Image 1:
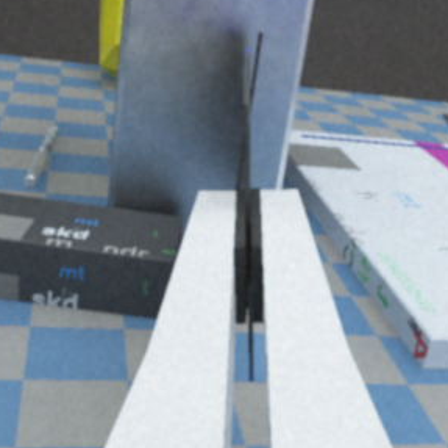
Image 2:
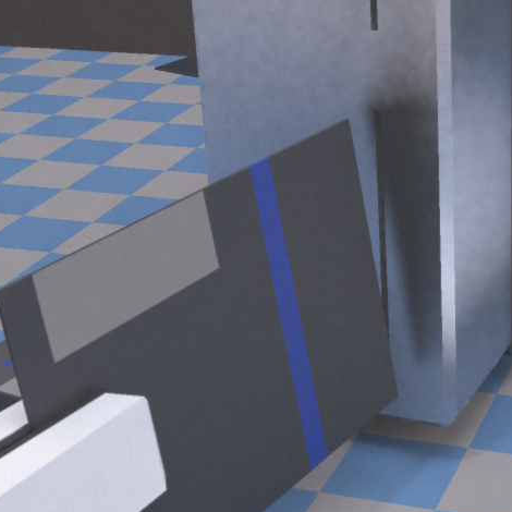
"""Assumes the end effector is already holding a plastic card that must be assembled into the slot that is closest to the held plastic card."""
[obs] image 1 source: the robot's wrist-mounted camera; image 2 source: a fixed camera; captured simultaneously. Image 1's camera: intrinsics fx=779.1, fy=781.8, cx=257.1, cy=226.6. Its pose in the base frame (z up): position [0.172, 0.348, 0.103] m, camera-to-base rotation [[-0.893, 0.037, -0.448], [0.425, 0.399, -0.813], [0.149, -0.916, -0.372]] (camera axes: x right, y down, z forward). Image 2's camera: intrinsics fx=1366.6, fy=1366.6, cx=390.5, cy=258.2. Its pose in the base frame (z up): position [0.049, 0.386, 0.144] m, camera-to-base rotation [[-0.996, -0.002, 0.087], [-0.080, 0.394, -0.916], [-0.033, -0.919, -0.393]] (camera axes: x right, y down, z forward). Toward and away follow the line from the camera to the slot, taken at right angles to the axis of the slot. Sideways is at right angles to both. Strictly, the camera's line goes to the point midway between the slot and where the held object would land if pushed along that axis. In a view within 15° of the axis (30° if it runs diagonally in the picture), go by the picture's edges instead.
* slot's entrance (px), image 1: (246, 128)
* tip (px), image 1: (249, 132)
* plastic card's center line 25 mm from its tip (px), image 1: (249, 157)
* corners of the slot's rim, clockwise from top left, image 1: (258, 35), (262, 36), (236, 212), (232, 212)
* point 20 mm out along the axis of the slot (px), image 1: (255, 148)
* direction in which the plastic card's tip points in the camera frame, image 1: [-0.01, -0.36, 0.93]
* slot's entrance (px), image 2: (383, 251)
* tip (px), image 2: (373, 261)
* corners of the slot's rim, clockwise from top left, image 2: (374, 115), (381, 116), (390, 376), (384, 375)
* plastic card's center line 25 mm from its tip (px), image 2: (298, 311)
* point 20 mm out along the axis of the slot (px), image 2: (337, 293)
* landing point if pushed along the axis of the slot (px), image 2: (383, 251)
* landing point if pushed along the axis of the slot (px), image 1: (247, 128)

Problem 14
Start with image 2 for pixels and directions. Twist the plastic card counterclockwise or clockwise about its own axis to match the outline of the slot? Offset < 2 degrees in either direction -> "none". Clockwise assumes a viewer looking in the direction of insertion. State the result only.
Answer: clockwise

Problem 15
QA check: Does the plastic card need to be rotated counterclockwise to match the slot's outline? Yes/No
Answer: No

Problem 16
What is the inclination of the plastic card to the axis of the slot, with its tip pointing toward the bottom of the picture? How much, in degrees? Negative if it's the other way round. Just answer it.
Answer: 6

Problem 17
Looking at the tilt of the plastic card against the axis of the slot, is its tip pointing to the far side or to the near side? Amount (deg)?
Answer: 4 degrees to the near side

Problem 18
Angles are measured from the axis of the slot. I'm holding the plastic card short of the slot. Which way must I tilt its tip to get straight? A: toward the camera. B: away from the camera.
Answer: B
